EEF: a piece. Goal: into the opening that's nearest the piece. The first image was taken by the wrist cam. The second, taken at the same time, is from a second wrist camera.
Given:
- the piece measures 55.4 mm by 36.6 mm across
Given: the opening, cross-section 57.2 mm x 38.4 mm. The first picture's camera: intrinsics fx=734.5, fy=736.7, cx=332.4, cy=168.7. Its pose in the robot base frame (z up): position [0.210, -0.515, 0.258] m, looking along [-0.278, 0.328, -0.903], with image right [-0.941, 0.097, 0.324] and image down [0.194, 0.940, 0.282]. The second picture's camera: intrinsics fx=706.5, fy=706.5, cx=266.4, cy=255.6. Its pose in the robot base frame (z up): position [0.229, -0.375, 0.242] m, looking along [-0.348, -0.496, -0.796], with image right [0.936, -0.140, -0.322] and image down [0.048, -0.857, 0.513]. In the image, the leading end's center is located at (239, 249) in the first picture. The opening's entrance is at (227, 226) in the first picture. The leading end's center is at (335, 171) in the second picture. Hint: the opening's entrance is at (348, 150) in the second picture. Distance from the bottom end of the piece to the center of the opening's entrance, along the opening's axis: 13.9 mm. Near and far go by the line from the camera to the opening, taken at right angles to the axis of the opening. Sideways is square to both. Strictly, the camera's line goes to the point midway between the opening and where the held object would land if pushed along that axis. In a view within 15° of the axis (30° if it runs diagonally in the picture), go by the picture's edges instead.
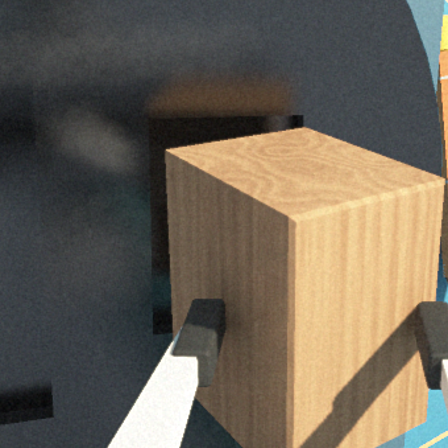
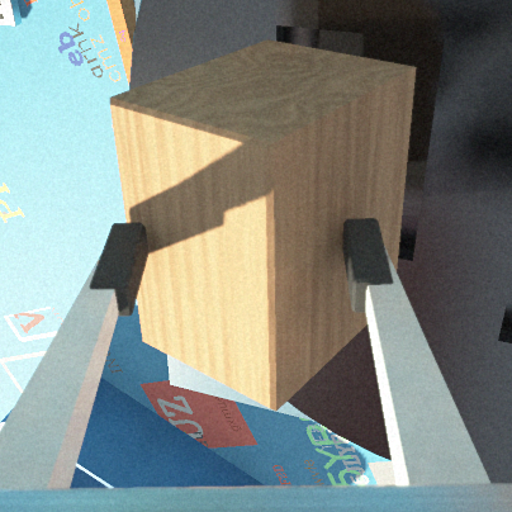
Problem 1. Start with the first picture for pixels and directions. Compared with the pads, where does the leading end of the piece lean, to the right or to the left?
Left
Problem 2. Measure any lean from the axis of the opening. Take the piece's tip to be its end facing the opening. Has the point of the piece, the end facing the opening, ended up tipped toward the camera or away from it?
Toward the camera
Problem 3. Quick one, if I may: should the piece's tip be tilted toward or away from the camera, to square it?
Away
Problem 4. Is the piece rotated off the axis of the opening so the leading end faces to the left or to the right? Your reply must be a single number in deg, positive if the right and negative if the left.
-16
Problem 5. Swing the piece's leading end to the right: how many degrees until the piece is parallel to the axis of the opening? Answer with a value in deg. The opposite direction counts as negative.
16
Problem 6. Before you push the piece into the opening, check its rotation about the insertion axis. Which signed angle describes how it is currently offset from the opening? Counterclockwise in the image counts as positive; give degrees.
+2°
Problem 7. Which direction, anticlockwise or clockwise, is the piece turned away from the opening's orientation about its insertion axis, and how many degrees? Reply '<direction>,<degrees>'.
anticlockwise,2
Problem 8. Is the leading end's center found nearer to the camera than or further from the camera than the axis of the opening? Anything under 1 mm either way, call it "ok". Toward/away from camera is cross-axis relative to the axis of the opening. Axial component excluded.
ok
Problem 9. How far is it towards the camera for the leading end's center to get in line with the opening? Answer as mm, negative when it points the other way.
1
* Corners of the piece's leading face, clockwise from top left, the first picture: (167, 152), (300, 130), (297, 327), (176, 370)
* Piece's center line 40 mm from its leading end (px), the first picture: (342, 316)
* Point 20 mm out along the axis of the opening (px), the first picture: (244, 256)
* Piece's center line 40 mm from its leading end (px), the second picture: (222, 243)
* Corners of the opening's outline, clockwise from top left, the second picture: (276, 25), (444, 41), (412, 261), (273, 235)
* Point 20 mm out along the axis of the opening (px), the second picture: (328, 185)
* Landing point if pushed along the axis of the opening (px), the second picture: (348, 148)
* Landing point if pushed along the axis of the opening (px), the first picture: (227, 228)
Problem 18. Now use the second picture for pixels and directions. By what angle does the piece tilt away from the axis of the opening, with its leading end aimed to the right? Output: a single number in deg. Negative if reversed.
17
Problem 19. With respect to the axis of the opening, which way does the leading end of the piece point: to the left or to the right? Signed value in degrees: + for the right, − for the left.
17
